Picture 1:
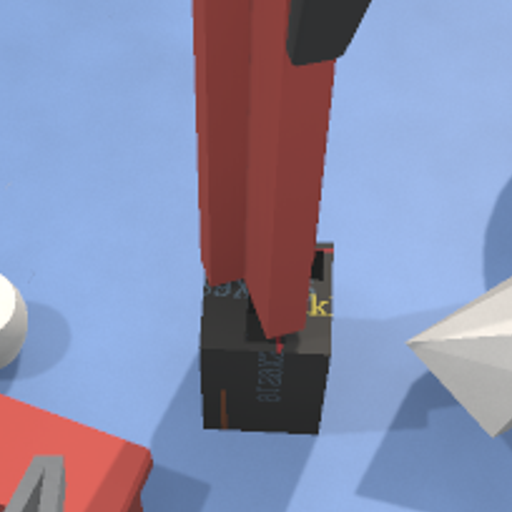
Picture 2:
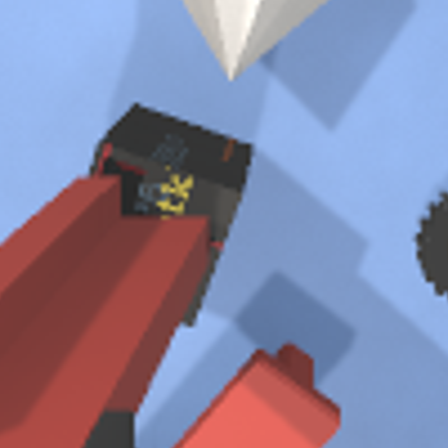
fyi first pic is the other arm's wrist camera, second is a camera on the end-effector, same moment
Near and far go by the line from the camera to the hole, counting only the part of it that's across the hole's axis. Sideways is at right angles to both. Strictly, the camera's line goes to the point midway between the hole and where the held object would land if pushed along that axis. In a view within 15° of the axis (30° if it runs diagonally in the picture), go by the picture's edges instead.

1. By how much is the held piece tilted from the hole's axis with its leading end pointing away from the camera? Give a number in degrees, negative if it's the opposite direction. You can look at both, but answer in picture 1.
-3.2
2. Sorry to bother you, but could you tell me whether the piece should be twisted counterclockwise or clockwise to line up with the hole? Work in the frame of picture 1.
Clockwise
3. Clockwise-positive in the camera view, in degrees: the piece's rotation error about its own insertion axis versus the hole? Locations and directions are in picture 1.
-20.4°
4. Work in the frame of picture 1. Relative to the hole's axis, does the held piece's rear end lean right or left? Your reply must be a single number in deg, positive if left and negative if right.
-0.1
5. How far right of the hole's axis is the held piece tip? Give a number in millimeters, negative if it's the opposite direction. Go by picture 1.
0
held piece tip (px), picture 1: (268,292)
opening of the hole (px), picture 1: (267,294)
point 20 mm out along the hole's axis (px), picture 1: (270,247)
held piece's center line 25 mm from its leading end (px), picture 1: (271,227)
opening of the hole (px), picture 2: (146,236)
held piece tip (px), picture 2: (145,237)
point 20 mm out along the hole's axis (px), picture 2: (130,268)
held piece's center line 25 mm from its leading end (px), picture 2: (118,275)
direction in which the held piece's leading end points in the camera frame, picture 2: [0.09, -0.37, 0.93]
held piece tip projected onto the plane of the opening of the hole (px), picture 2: (146,236)
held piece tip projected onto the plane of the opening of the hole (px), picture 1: (268,294)
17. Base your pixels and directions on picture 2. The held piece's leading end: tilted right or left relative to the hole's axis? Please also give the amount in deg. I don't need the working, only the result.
3.2 deg right
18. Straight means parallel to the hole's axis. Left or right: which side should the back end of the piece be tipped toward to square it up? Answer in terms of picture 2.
Right
